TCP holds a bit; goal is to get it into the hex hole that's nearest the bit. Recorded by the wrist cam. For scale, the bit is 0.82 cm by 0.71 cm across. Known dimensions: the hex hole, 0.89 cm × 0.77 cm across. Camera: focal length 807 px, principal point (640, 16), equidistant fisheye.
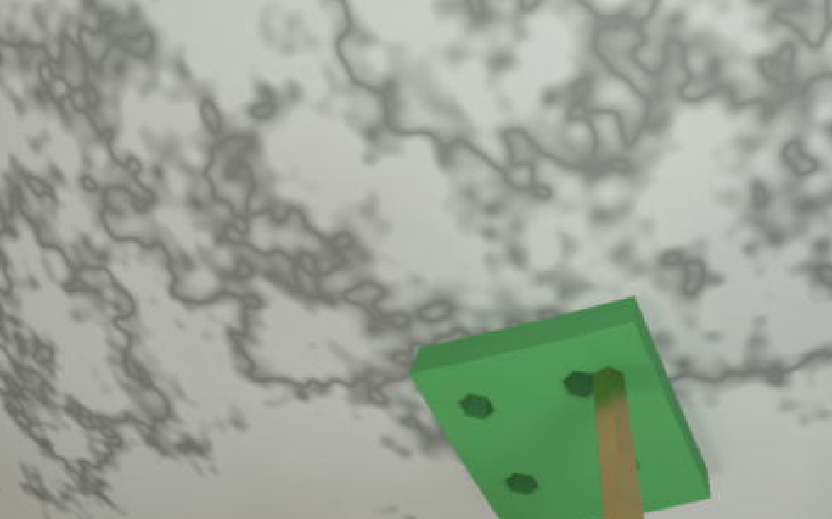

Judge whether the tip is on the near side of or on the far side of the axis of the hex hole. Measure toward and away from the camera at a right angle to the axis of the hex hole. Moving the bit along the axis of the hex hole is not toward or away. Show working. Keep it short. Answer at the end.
Tip at (608, 379), hex hole at (580, 386)
Gap along the axis ≈ 0.6 mm
Pushed straight in, it lands at (608, 377)
Its miss has a component of 10.5 px to the near side
Scale that way ≈ 3.22 px/mm
Offset = 10.5 / 3.22 = 3.3 mm
Final answer: near side
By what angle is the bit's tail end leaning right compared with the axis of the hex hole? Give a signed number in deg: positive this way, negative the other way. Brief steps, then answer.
Tip at (608, 379)
30 mm back along its center line: (616, 459)
If it were straight, that would be at (604, 468)
The difference has a component of 11.9 px right
At about 5.01 px/mm, that's 11.9 / 5.01 = 2.4 mm
Its tail end leans asin(2.4 / 30) = 5° that way, so its tip points left
Final answer: 5
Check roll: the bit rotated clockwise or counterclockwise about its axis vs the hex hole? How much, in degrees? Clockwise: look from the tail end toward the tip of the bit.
19 degrees clockwise
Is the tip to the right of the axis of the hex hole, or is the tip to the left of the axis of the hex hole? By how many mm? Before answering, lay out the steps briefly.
Tip at (608, 379), hex hole at (580, 386)
Gap along the axis ≈ 0.6 mm
Pushed straight in, it lands at (608, 377)
Its miss has a component of 26.6 px right
Scale that way ≈ 4.3 px/mm
Offset = 26.6 / 4.3 = 6.2 mm
Final answer: 6.2 mm right
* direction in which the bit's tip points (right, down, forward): [-0.09, -0.15, 0.99]
